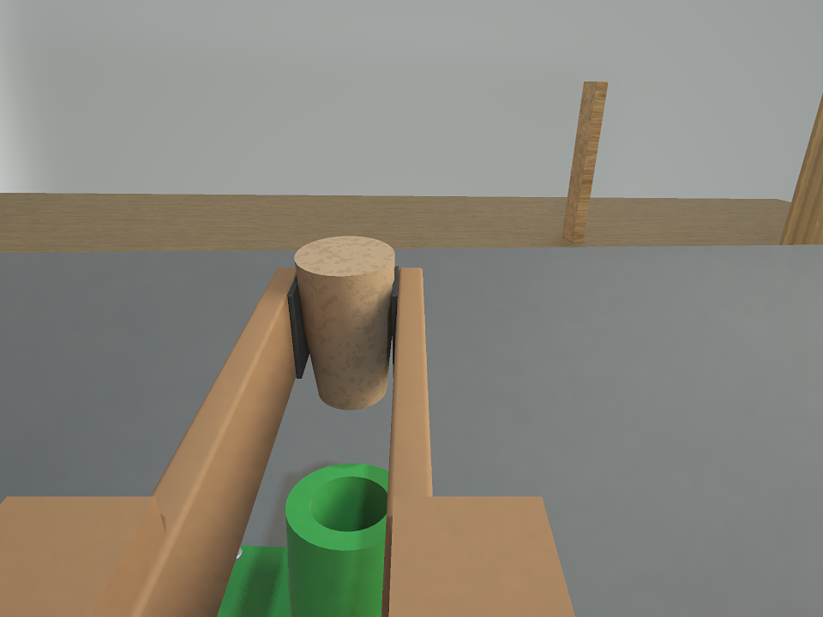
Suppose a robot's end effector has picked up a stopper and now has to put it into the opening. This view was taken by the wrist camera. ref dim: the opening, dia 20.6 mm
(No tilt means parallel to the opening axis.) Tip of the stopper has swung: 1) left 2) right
2
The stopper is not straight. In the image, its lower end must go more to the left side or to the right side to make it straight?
left
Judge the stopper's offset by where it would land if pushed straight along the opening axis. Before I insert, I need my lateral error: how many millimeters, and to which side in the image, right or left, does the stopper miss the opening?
0.6 mm, right
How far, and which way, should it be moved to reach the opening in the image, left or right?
0.6 mm left
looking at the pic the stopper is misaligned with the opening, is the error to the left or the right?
to the right
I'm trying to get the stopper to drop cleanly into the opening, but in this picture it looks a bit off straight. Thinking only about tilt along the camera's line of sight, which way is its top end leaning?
Toward the camera
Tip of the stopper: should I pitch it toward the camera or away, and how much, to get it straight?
Toward, 8°
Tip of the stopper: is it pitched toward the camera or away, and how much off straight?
Away, 8°
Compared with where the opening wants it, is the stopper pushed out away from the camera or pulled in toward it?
Pushed out
